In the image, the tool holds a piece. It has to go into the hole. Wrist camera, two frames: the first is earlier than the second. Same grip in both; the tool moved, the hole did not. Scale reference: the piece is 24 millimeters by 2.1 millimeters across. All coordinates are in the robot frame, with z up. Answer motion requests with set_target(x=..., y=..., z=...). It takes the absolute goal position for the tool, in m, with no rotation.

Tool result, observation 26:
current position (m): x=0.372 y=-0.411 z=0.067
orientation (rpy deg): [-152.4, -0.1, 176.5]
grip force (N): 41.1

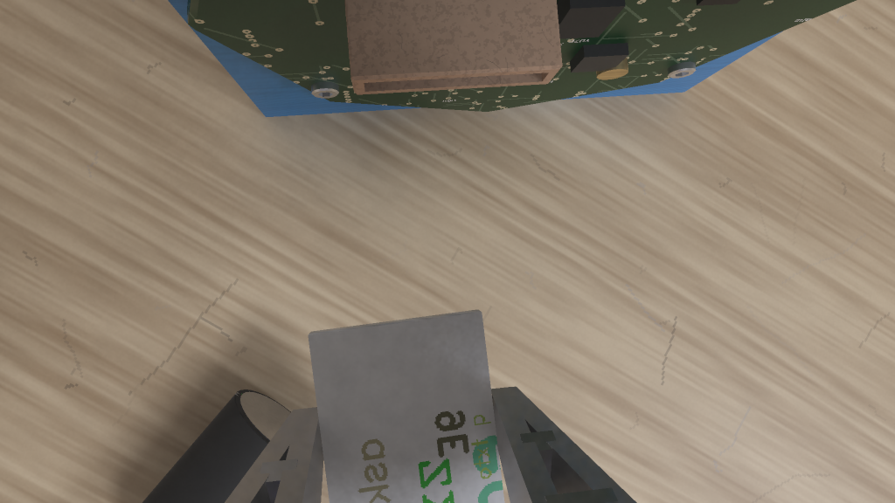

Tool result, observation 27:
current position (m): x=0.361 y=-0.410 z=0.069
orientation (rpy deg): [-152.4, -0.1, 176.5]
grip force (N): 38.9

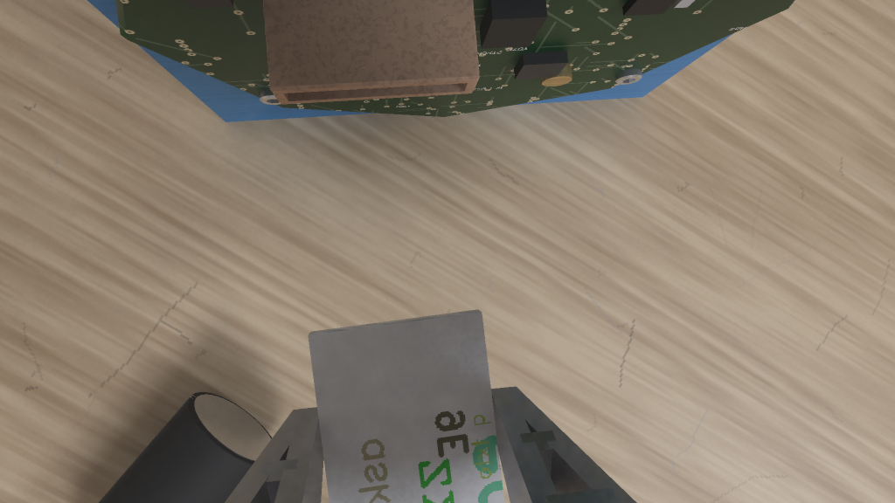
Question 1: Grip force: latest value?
38.9 N
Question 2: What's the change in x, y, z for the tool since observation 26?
x=-0.011 y=0.001 z=0.002
